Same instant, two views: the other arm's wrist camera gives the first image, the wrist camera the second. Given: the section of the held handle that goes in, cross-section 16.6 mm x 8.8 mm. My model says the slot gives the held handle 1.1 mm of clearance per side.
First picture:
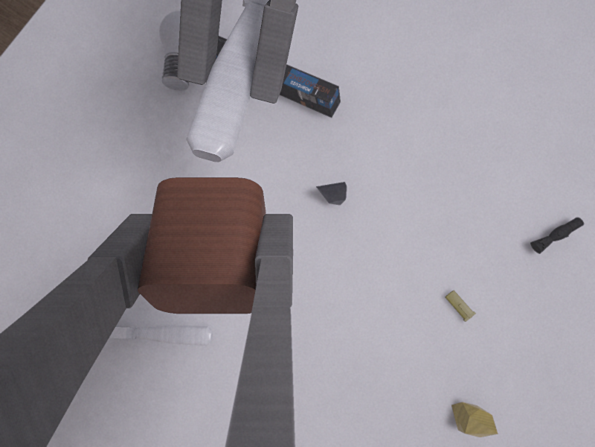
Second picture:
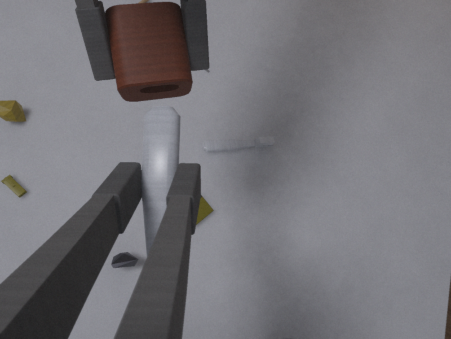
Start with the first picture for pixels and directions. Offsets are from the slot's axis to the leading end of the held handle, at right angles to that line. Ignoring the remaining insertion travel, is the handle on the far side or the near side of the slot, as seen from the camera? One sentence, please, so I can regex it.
It is on the near side.
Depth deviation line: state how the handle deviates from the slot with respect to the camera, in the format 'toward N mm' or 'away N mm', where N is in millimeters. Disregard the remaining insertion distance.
toward 6 mm
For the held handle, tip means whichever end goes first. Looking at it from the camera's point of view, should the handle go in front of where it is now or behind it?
behind
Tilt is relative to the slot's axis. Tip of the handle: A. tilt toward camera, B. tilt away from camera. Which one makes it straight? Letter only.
A
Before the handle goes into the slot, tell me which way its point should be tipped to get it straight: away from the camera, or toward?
Toward
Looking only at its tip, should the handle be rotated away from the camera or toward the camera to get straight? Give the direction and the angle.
Toward the camera, 8°
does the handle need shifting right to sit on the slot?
yes
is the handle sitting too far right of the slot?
no
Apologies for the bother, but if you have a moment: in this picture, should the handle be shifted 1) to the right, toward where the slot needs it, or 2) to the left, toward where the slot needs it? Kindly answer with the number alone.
1
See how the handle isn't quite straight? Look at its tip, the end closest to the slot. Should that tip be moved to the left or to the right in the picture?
Right
